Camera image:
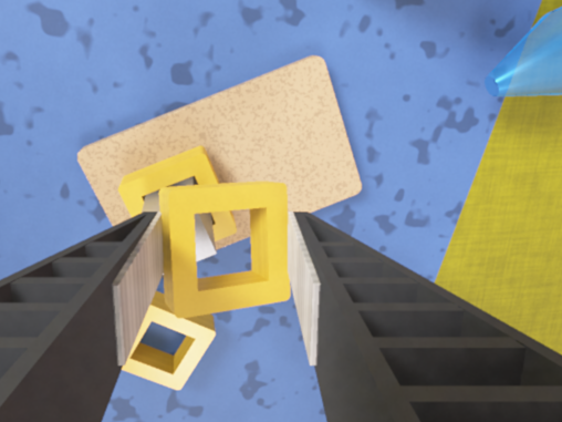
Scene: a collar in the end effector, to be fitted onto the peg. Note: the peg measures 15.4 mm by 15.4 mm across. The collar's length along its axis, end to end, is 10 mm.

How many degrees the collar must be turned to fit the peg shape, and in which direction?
22° counterclockwise

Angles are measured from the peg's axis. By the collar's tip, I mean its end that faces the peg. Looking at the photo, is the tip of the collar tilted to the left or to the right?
To the left.

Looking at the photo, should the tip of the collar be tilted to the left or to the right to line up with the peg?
To the right.

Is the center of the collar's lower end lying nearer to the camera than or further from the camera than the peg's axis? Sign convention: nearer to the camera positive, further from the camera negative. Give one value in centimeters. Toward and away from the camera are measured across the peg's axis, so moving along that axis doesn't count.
0.31

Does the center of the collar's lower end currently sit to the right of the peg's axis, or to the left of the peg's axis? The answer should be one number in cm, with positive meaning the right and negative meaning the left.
1.01

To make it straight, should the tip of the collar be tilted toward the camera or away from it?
The tip should be tilted 15° toward the camera.

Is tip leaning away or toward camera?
away
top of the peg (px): [178, 240]
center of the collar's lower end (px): [218, 240]
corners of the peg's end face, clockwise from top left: [137, 226], [194, 203], [216, 253], [162, 274]
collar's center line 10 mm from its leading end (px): [232, 248]
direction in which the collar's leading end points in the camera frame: [-0.37, -0.06, 0.93]
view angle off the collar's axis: 21 degrees
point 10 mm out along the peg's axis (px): [177, 257]
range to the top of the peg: 12.2 cm
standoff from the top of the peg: 0.83 cm
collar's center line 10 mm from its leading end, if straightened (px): [221, 260]
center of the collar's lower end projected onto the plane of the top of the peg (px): [216, 227]
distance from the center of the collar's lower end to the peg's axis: 1.05 cm
